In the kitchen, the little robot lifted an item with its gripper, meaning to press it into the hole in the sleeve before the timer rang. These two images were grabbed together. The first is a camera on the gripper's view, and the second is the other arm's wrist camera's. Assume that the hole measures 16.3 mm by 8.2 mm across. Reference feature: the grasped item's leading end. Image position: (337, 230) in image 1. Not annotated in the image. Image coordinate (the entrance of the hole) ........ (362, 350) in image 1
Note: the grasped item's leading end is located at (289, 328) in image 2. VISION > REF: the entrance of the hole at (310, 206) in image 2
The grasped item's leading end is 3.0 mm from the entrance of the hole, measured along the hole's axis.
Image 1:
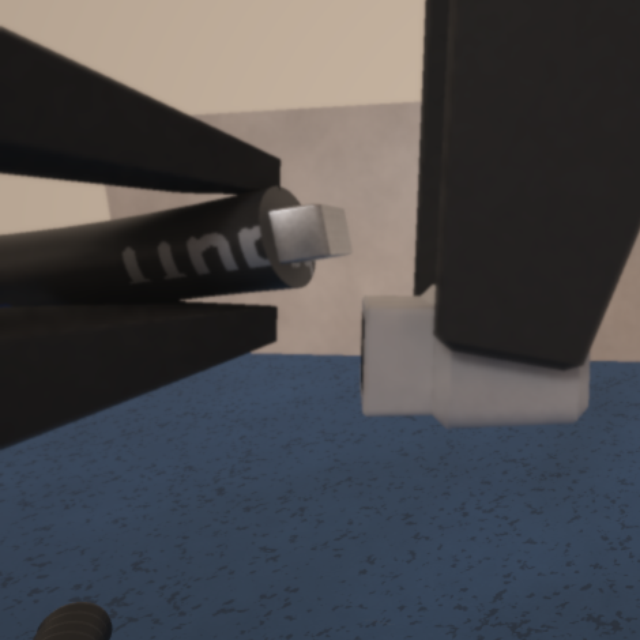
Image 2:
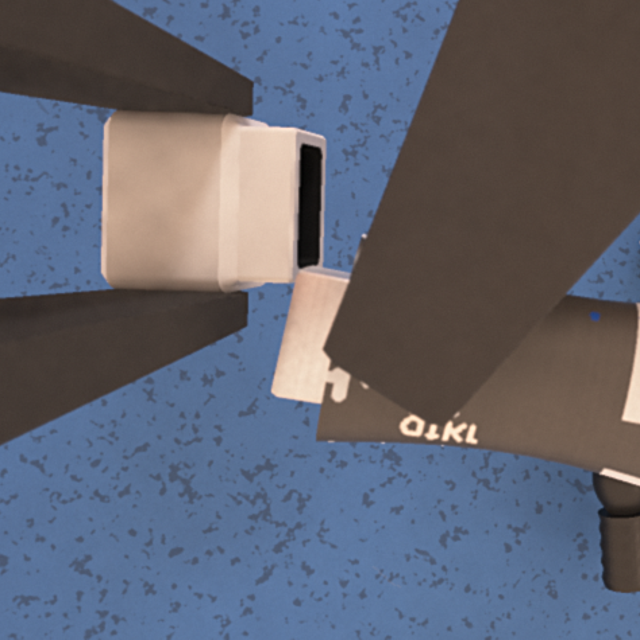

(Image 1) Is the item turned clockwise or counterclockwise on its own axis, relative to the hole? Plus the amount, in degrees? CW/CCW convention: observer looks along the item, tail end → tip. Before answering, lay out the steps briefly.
Across its tip, its midline runs from (333, 206) to (342, 253)
Matched to the hole, that would run from (333, 206) to (342, 253)
So it's rolled about 0°
Answer: 0 deg
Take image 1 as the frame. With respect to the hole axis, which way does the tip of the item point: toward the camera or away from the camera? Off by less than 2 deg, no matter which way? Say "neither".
toward
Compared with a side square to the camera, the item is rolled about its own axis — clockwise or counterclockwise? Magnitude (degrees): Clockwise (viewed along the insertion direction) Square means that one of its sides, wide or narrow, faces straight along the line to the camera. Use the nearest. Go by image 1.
counterclockwise, 3 deg
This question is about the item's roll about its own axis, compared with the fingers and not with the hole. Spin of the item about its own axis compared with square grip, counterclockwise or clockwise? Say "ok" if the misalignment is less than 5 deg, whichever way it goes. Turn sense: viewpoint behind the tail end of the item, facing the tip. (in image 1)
ok
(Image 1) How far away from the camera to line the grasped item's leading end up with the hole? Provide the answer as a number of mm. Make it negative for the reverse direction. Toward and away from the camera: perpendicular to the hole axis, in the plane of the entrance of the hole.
-13.5
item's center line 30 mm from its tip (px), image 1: (82, 270)
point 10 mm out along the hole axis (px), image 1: (264, 351)
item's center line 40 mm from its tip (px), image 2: (618, 387)
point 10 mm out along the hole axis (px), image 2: (385, 209)
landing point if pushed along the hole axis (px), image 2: (262, 327)
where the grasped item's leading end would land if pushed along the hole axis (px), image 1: (363, 231)
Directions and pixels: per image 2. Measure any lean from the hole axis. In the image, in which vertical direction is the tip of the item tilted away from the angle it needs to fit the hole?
Up
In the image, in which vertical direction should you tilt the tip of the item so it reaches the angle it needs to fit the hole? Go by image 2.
Down
